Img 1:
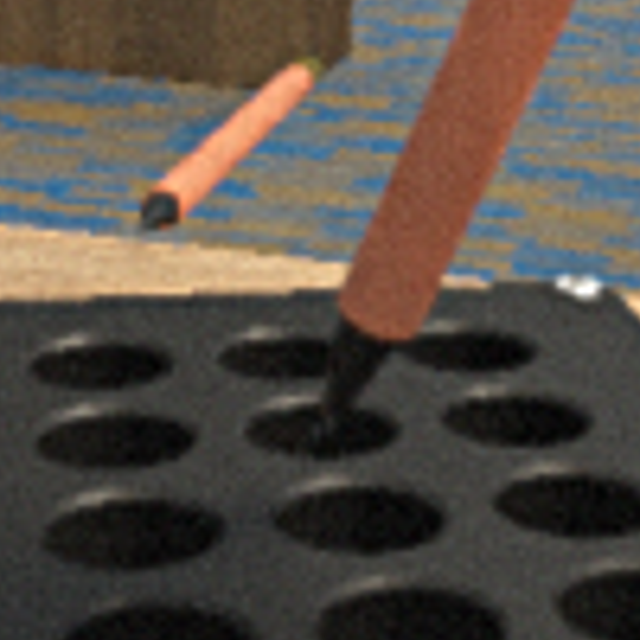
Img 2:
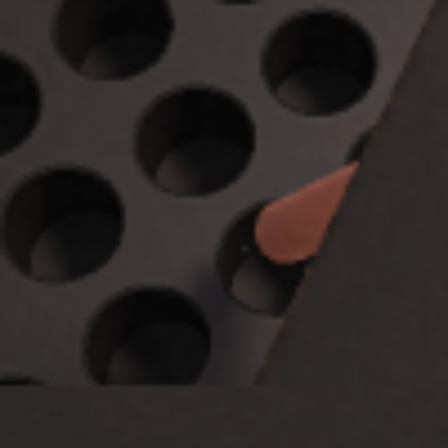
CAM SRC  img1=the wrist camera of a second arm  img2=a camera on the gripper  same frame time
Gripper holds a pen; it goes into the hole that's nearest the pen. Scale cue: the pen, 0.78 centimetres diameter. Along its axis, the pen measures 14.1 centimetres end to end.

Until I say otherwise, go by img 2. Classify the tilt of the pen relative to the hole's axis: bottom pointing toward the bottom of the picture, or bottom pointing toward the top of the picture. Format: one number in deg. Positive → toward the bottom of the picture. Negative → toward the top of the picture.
-2

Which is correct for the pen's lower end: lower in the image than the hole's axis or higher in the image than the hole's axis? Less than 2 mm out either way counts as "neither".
neither

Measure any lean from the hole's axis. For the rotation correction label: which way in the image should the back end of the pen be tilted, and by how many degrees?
Left, 23°
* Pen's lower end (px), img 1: (320, 438)
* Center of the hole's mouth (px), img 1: (360, 513)
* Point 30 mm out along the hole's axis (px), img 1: (372, 197)
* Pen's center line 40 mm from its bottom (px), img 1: (492, 63)
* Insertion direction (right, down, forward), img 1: [-0.05, 0.96, 0.28]
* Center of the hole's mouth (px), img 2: (278, 257)
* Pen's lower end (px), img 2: (245, 250)
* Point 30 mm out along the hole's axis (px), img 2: (269, 202)
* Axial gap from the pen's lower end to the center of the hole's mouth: 6.9 mm
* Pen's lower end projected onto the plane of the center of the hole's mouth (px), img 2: (248, 261)
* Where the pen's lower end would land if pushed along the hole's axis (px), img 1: (317, 507)

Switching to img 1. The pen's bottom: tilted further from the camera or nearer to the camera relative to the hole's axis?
Further

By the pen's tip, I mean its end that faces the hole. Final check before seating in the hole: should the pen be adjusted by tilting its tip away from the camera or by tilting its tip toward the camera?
It should be adjusted by tilting its tip 13° toward the camera.
